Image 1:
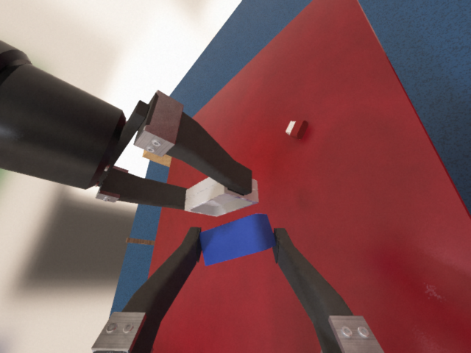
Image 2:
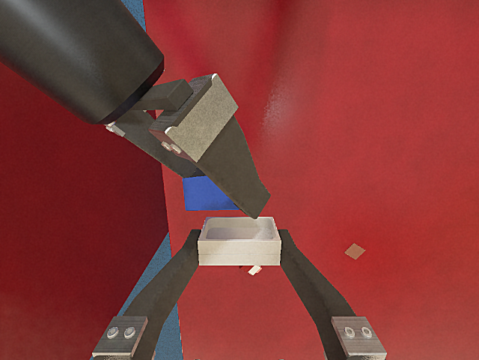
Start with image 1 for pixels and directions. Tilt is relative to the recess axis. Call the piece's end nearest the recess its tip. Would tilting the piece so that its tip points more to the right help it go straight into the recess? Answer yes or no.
yes
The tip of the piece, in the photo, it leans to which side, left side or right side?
left
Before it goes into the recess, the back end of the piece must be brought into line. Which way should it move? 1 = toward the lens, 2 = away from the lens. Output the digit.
1
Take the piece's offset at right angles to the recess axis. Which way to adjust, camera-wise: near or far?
Far.
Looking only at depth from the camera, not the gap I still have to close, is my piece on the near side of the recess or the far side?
It's on the near side.
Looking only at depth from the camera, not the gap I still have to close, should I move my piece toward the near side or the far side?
Toward the far side.
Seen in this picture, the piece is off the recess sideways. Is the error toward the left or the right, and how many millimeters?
Toward the right, 12.8 mm
